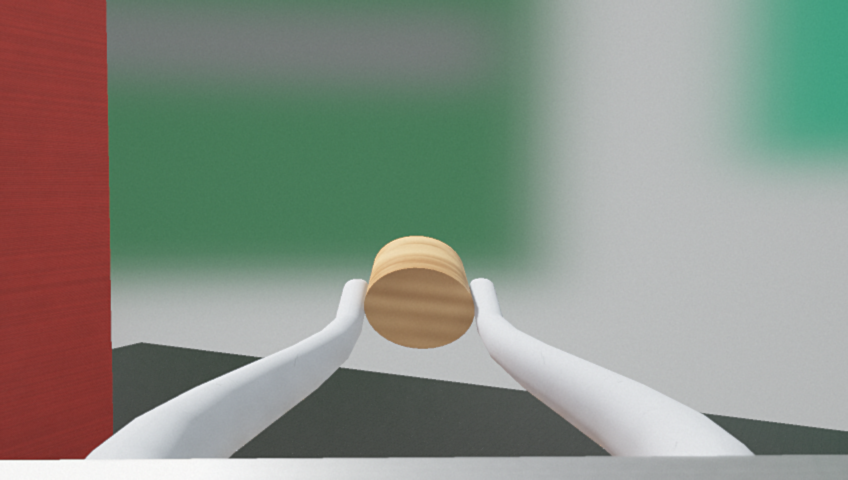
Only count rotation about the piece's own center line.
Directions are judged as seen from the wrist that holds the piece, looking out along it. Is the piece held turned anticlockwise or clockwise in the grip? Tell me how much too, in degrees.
clockwise, 6.7 degrees
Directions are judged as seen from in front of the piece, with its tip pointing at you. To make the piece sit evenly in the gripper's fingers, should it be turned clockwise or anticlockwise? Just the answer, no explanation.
clockwise
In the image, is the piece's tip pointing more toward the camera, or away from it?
away
